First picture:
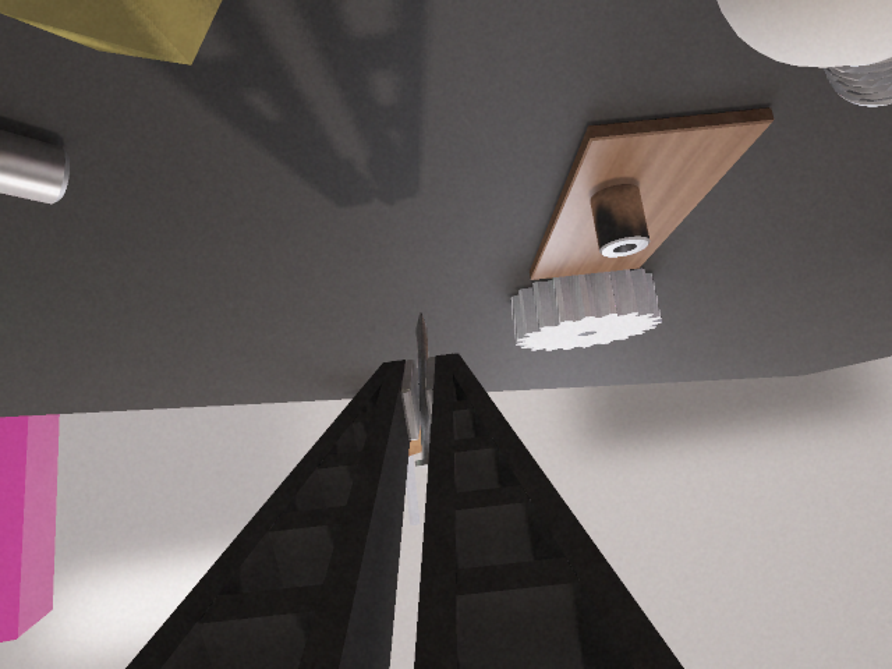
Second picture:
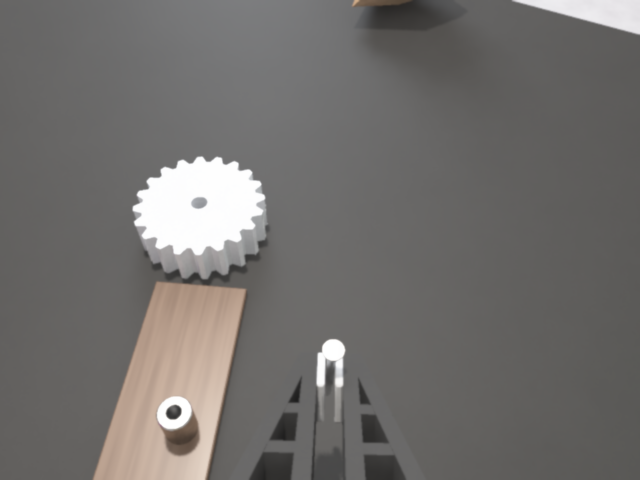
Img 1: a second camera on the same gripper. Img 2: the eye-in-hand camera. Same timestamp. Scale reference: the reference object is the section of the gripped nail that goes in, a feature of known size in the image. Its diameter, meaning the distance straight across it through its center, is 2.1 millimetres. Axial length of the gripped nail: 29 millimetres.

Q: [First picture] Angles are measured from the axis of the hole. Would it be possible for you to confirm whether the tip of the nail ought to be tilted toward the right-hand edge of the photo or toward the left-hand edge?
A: It ought to be tilted toward the left-hand edge.
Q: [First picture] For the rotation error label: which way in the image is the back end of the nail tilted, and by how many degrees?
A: Left, 2.3°
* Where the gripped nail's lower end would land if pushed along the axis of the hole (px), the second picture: (326, 406)
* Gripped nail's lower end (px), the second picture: (326, 395)
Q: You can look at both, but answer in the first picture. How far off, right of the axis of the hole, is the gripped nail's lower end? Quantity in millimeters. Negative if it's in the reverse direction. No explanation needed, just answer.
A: -40.3
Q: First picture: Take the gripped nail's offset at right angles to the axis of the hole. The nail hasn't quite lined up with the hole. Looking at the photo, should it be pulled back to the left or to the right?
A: It should be pulled back to the right.
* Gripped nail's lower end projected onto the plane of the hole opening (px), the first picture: (417, 280)
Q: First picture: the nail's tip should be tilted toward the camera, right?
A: yes
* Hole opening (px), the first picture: (624, 248)
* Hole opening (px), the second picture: (173, 412)
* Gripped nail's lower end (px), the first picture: (420, 312)
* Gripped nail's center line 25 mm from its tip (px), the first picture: (426, 441)
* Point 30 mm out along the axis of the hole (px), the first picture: (655, 405)
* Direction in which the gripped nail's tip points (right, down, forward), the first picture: [-0.06, -0.95, 0.32]
